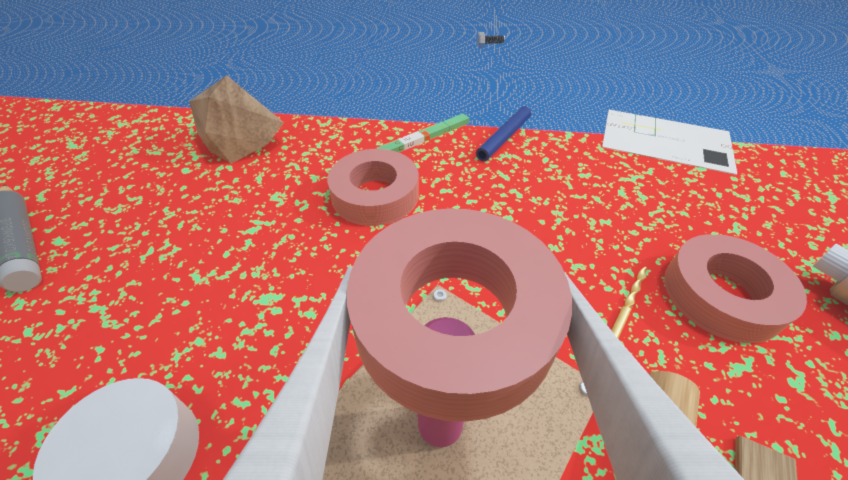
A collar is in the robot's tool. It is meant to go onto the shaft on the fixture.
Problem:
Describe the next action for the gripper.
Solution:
It's lined up and straight, so push it straight on.
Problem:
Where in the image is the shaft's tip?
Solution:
[447, 340]
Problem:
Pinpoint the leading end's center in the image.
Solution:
[454, 319]
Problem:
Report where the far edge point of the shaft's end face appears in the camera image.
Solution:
[449, 319]
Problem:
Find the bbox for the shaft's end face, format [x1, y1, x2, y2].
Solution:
[422, 319, 471, 363]
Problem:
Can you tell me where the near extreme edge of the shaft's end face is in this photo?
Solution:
[444, 363]
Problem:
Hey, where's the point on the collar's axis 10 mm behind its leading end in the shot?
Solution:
[456, 298]
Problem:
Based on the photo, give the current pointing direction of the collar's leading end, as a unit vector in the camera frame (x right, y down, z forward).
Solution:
[0.00, 0.68, 0.74]
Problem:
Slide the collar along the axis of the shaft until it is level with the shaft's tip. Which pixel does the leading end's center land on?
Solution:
[453, 329]
